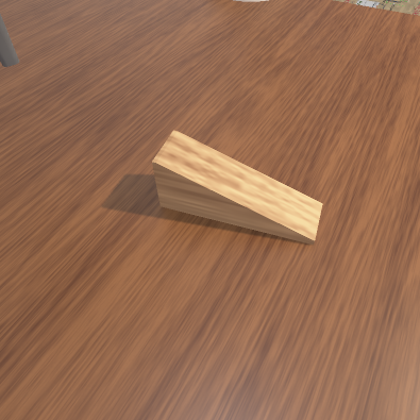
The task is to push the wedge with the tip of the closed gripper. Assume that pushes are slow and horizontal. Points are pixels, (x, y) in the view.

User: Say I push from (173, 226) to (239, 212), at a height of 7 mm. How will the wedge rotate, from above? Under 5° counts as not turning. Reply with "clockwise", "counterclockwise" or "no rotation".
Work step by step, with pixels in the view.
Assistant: In the view, it goes mostly right.
The center of mass is at (220, 188).
The push's line passes below the center of mass.
Pushing right, below the center of mass, turns it counterclockwise.
Answer: counterclockwise
